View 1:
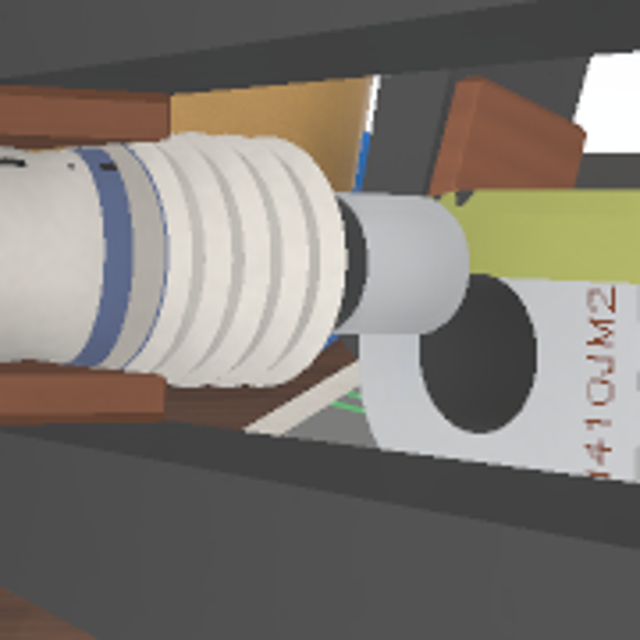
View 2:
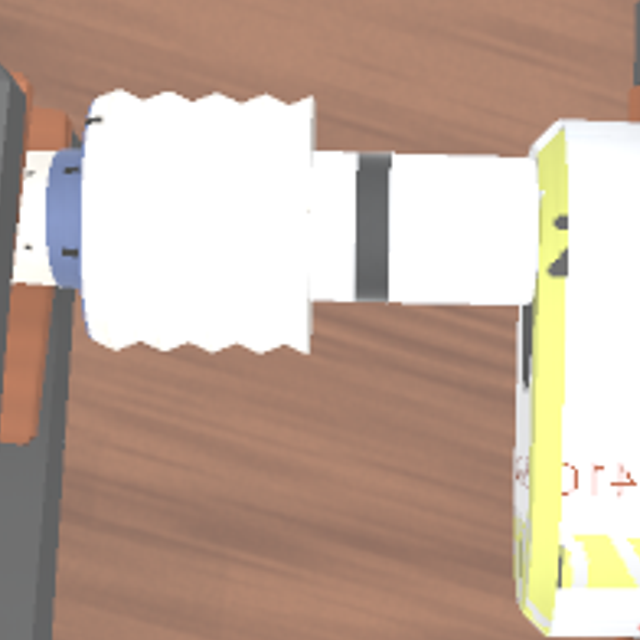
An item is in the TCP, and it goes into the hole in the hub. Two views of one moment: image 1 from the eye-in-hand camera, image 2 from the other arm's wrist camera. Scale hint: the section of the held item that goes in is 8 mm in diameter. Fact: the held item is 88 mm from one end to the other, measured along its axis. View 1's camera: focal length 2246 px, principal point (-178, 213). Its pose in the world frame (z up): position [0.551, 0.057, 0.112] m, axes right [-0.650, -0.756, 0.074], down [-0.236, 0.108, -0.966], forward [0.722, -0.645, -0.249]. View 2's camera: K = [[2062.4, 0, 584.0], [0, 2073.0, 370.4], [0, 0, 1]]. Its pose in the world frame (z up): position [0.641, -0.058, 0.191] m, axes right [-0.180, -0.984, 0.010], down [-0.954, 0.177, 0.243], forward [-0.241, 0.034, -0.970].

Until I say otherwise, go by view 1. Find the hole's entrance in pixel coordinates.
(476, 353)
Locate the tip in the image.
(421, 265)
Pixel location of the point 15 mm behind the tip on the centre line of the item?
(216, 260)
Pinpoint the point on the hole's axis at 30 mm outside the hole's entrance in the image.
(32, 357)
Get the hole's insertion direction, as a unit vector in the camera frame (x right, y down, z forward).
[0.88, 0.02, 0.48]
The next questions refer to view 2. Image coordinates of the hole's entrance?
(527, 314)
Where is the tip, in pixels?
(532, 232)
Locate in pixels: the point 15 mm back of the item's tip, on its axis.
(254, 224)
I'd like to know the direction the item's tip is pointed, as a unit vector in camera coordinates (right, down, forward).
[0.99, 0.02, 0.10]
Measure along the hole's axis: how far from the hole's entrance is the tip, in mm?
0.2 mm
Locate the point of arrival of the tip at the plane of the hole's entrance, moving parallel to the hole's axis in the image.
(535, 232)
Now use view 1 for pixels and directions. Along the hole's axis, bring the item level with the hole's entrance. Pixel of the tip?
(423, 265)
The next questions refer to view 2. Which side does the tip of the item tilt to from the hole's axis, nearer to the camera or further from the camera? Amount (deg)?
0.4° further
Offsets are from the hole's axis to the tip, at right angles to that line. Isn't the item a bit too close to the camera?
Yes
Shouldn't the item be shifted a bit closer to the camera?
No
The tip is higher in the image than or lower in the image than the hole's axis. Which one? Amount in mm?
4.5 mm higher
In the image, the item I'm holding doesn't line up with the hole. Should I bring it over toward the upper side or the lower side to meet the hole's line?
lower
